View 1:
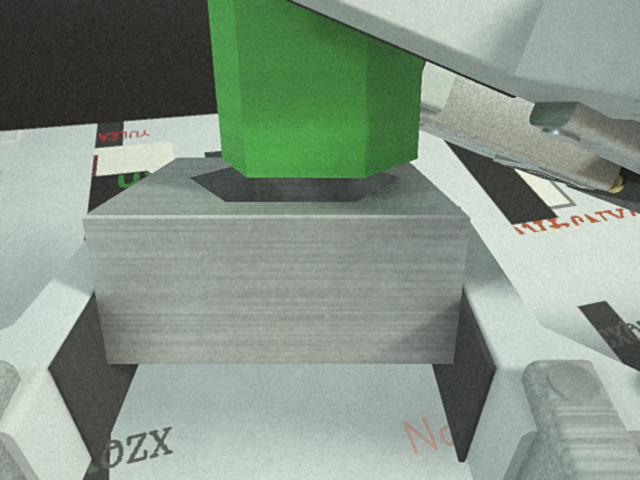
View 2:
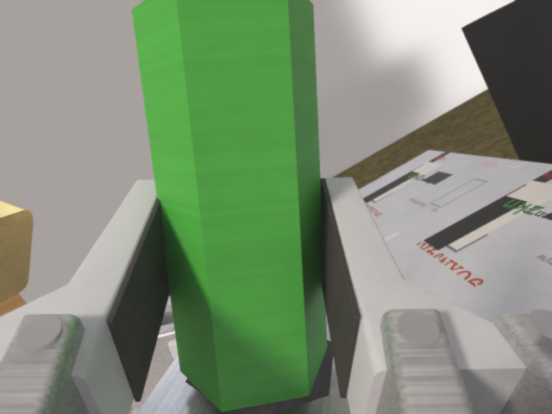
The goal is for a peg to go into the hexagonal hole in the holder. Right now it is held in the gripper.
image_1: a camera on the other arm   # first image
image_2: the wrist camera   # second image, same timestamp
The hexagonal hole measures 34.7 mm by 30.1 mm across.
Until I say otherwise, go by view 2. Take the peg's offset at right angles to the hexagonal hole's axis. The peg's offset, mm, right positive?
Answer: -2 mm
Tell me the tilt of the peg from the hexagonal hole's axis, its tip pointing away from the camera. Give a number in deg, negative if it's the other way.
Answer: -1
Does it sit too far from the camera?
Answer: No.
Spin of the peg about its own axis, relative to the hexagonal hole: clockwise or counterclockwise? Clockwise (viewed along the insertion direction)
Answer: Clockwise
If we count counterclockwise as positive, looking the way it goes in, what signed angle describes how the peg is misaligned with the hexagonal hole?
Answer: -7°
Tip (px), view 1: [317, 159]
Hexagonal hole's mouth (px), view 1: [295, 177]
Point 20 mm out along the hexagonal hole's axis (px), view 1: [293, 45]
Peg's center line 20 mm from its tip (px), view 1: [314, 21]
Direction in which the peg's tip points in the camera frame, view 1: [0.02, 0.94, 0.34]
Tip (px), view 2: [255, 358]
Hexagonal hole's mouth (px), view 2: [263, 361]
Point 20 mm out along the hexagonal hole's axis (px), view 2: [256, 278]
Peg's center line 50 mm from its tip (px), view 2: [235, 118]
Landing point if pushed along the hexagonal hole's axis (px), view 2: [257, 371]
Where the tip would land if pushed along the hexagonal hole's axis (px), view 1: [317, 178]
